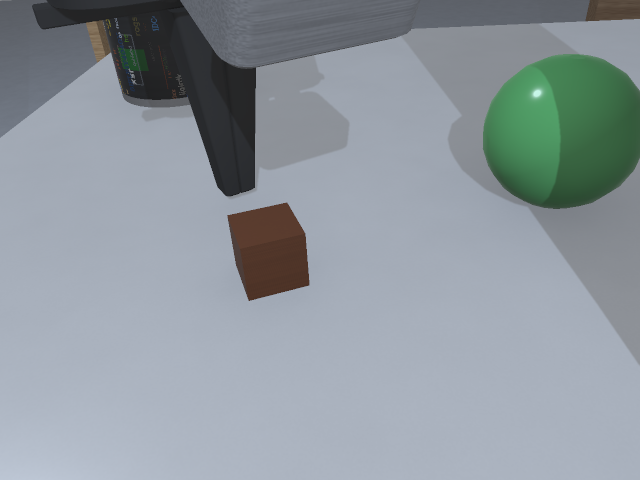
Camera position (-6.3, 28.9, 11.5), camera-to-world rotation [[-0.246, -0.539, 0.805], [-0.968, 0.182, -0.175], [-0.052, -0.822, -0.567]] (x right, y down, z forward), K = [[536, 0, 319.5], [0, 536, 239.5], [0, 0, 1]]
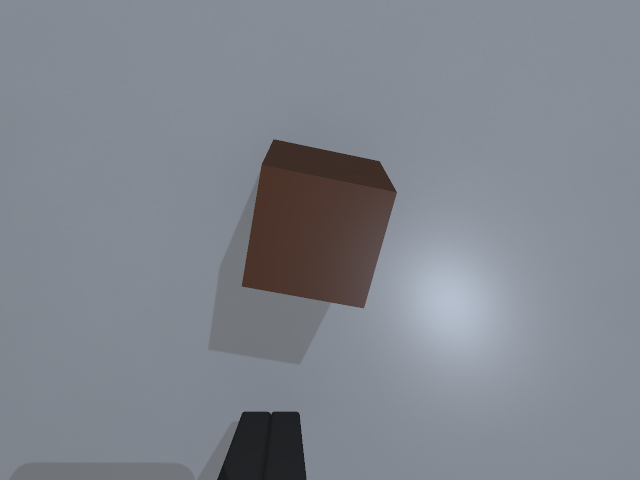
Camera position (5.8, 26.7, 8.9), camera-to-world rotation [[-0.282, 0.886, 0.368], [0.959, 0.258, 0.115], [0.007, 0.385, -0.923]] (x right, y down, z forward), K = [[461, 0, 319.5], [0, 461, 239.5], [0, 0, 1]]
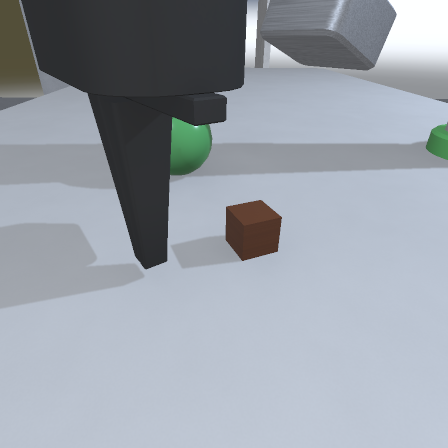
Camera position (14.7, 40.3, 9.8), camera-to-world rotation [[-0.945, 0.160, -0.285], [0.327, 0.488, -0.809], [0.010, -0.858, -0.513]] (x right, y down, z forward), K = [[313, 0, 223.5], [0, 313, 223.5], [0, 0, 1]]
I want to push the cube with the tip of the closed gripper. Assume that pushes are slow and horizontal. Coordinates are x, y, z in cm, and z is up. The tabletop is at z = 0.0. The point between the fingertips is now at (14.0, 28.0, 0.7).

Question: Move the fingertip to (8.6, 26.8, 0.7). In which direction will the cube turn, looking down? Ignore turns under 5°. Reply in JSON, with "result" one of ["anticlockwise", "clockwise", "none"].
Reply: {"result": "clockwise"}
